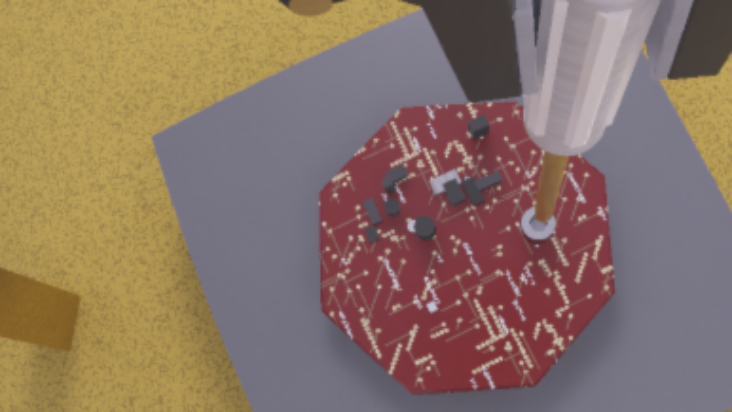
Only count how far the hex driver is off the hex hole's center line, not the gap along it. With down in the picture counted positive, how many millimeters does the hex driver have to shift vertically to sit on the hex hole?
-4.4 mm
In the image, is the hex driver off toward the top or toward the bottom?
Bottom
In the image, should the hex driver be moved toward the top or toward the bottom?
Top
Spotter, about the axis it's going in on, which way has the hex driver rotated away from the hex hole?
Clockwise
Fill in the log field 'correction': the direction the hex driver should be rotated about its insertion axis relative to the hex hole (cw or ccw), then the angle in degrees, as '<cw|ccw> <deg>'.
ccw 23.4
